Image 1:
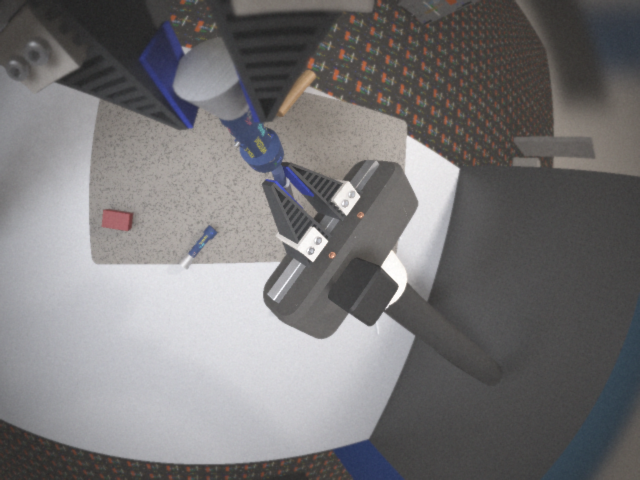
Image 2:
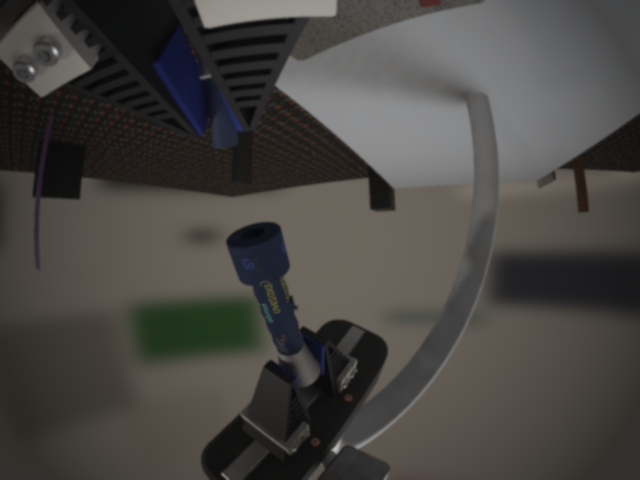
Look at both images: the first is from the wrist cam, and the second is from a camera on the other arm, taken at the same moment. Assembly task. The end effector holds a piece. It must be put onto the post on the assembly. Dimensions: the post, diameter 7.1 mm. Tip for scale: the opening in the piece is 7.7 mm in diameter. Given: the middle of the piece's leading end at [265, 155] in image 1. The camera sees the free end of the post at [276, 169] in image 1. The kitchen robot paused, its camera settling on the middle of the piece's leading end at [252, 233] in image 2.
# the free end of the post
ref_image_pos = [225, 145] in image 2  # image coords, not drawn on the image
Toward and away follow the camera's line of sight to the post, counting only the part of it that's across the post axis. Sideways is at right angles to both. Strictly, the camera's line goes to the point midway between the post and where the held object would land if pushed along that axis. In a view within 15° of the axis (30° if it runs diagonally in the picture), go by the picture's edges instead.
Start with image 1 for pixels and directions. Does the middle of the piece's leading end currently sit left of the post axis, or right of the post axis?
Left

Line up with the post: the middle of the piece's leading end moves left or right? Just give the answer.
Right

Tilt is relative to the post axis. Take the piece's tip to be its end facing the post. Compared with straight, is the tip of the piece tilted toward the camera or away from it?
The tip is tilted 11° away from the camera.

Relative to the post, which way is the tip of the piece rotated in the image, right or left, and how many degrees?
Right, 4 degrees

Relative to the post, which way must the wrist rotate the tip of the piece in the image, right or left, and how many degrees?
Left, 4 degrees

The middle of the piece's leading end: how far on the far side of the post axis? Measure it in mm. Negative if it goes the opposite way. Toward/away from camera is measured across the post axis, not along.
-5.3

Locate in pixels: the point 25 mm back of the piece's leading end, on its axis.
[253, 135]

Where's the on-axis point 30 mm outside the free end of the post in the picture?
[267, 141]

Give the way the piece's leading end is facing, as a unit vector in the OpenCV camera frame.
[-0.01, -0.01, 1.00]

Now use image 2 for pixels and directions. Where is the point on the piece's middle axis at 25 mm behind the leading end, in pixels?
[272, 296]

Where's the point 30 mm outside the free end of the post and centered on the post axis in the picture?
[240, 236]

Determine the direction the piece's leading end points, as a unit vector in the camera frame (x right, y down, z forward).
[-0.16, -0.88, -0.44]

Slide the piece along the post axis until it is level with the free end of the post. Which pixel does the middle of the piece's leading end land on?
[241, 146]

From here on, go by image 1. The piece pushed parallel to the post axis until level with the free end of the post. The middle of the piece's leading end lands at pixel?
[274, 178]

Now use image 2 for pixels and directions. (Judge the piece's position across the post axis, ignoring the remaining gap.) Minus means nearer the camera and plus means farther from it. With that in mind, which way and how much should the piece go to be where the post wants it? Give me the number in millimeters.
+4.3 mm

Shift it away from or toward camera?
Away

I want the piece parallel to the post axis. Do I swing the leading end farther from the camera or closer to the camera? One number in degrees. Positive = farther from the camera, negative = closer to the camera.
-10

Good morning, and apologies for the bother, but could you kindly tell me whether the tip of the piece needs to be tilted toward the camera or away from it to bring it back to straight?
Toward

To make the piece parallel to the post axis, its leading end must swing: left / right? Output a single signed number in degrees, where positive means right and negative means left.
6
